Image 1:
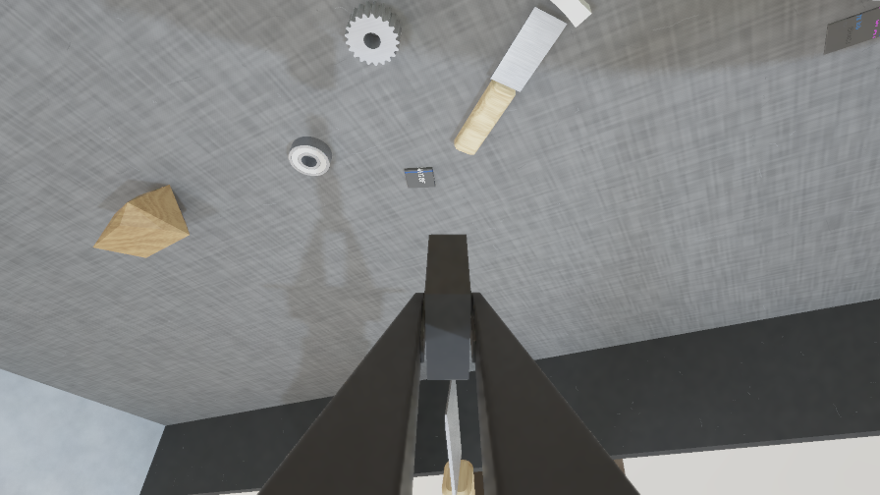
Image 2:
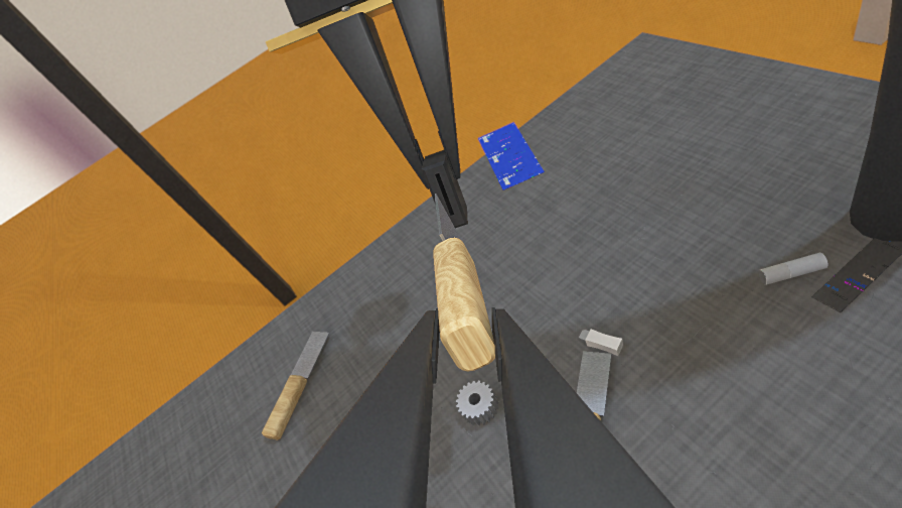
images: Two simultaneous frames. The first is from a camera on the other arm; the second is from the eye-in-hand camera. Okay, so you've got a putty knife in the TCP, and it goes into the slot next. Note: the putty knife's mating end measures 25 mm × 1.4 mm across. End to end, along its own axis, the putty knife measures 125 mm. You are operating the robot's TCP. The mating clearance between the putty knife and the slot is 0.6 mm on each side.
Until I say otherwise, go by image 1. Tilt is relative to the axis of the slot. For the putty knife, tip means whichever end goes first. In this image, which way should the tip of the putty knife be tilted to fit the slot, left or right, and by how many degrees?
Right, 3.7 degrees
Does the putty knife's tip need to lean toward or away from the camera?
It needs to lean away from the camera.
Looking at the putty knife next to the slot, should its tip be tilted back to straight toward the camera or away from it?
Its tip should be tilted back away from the camera.
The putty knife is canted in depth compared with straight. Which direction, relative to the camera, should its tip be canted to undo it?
Away from the camera
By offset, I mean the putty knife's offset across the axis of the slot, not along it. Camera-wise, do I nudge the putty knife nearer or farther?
nearer
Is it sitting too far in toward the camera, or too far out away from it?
Too far out away from it
